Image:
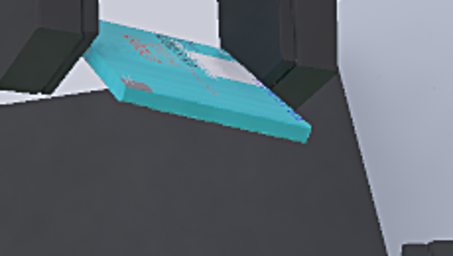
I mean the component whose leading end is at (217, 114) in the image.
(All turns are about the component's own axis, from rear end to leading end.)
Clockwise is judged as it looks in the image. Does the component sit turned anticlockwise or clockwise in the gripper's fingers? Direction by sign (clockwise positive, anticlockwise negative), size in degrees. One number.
+5
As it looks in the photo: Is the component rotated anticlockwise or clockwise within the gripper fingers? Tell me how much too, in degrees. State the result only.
clockwise, 5°
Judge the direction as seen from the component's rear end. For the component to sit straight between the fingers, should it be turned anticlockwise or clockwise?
clockwise
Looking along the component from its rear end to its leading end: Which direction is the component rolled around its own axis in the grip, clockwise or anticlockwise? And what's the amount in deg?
anticlockwise, 5°
